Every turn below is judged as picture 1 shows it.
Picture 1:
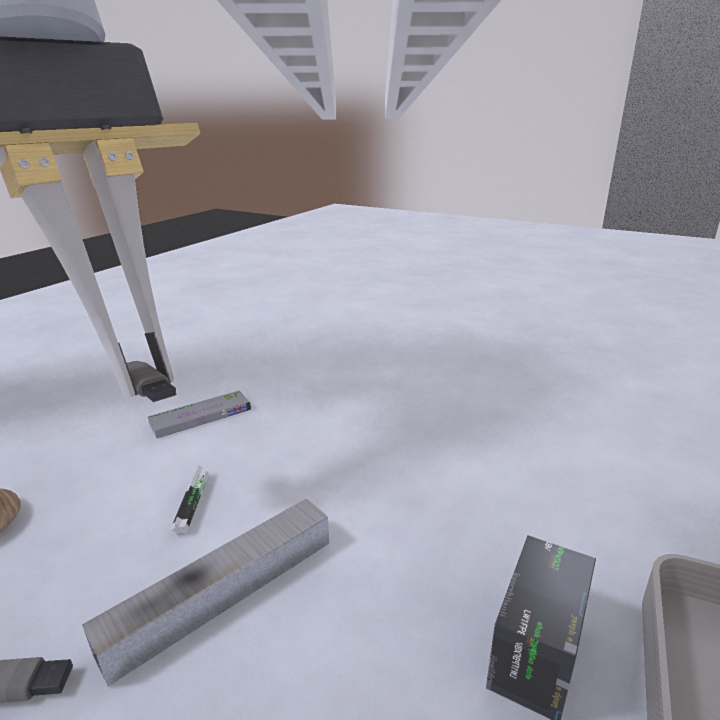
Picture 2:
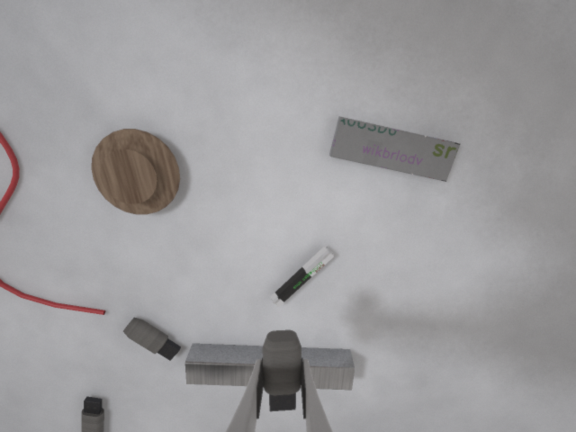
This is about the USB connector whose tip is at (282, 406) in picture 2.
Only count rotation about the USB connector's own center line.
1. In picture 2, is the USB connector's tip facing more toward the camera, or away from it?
Away

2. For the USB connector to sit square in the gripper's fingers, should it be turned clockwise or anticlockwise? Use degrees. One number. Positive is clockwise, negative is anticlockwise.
-4.4
